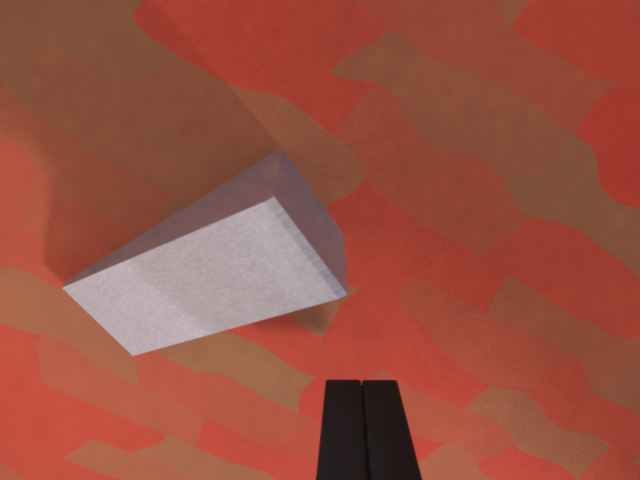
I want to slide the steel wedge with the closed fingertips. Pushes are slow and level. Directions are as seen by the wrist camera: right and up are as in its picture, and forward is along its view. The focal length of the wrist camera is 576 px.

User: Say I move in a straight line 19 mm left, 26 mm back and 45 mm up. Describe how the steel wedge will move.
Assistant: It slides, and turns counterclockwise by about 40° (seen from above).

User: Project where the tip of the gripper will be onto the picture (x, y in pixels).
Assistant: [277, 213]

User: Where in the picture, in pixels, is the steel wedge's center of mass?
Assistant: [224, 260]

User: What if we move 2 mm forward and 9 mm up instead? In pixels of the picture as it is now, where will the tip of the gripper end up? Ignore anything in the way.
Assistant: [359, 363]

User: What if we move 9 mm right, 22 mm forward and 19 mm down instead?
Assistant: [385, 445]
